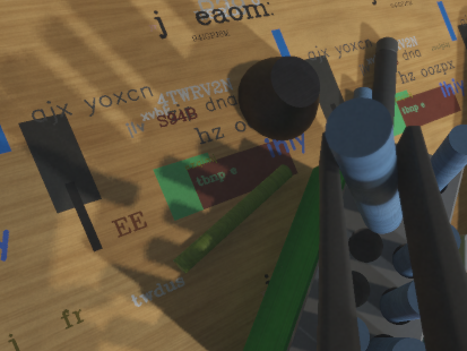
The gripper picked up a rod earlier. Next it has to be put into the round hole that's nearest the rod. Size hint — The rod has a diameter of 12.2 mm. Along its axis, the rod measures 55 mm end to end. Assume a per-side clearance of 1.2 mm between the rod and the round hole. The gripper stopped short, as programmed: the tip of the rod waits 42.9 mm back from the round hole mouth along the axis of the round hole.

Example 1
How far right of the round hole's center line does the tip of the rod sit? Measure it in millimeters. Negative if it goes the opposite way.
-2

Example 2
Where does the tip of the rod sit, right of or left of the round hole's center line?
Left

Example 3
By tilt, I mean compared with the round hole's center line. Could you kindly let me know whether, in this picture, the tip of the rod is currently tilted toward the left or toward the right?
The tip is tilted toward the right.

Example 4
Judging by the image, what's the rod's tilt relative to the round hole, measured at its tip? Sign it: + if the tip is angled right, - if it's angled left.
16.2°
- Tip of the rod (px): (382, 214)
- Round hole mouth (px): (365, 245)
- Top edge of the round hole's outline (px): (364, 228)
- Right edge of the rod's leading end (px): (402, 213)
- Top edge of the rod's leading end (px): (381, 196)
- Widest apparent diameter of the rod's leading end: 40 px
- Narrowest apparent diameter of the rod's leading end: 37 px
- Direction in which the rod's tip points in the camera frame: [0.26, 0.32, 0.91]
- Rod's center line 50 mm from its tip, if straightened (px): (436, 135)
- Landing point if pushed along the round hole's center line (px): (361, 245)
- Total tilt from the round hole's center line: 16.2°
